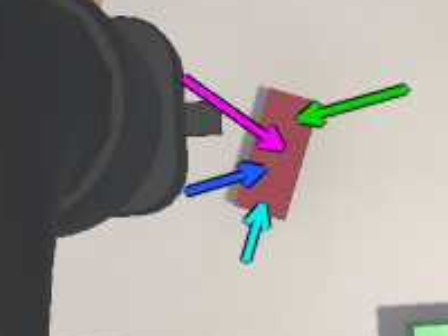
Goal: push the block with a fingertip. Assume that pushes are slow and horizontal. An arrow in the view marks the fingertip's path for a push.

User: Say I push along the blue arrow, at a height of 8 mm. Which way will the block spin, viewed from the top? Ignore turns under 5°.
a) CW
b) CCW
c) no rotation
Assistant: b
